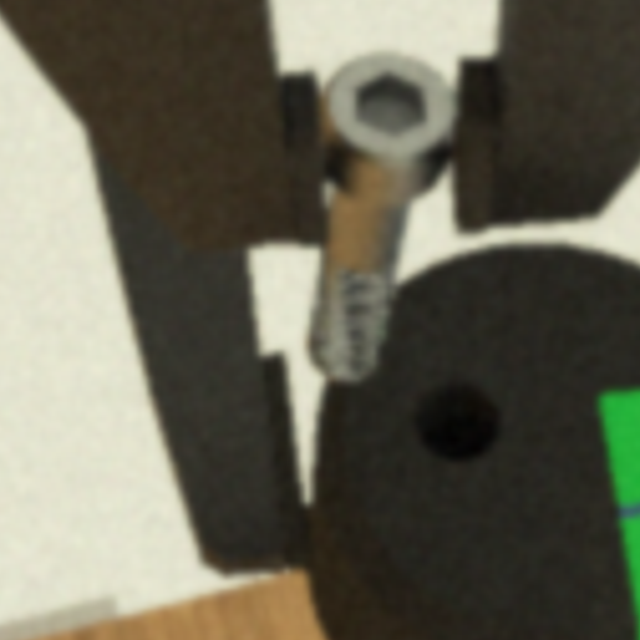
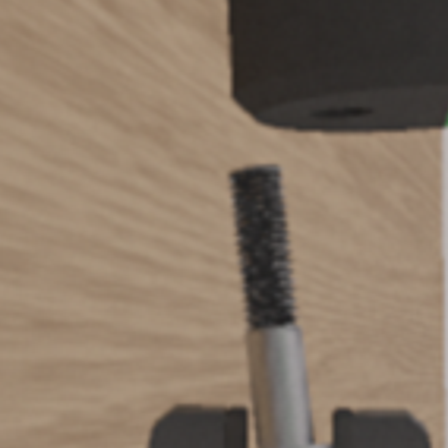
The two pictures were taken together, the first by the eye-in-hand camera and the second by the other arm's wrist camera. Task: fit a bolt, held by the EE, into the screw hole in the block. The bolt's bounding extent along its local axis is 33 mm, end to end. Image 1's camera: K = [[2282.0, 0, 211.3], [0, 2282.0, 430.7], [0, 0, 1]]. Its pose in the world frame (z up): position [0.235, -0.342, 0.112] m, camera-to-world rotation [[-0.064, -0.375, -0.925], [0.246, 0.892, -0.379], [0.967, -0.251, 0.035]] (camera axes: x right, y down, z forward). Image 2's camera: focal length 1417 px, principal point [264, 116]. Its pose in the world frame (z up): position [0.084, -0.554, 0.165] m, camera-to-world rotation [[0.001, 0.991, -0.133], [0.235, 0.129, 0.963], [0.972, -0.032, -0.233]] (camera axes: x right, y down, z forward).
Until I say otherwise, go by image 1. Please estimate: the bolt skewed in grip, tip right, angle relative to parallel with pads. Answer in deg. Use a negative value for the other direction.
-8
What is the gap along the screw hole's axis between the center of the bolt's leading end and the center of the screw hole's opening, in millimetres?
6.0
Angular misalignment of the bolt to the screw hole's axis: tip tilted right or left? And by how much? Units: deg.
3 degrees left
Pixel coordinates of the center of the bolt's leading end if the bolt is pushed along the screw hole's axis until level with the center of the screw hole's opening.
[338, 381]
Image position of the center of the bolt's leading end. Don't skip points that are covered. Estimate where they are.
[341, 350]
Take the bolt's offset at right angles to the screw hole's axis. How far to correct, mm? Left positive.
-10.0 mm
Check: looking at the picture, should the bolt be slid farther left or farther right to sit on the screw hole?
Farther right
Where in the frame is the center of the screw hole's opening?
[457, 421]
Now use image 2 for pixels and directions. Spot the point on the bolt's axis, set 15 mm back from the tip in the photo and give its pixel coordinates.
[271, 315]
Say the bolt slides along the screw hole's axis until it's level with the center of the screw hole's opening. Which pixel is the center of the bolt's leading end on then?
[251, 112]
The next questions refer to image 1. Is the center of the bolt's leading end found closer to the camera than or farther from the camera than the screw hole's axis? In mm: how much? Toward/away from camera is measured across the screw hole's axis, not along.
1.9 mm farther
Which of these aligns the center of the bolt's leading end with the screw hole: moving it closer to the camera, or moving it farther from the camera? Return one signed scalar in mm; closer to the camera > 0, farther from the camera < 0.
+1.9
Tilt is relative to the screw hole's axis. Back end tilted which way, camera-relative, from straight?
Away from the camera.
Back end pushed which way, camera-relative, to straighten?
Toward the camera.
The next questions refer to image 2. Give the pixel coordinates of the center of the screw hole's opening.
[341, 113]
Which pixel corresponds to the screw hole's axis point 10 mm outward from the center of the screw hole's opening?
[346, 207]
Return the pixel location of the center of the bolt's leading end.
[254, 169]
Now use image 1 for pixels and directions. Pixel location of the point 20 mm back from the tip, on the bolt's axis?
[369, 213]
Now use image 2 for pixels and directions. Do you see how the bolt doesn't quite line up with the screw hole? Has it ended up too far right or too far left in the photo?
It's ended up too far left.
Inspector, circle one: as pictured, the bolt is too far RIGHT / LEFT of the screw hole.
Left
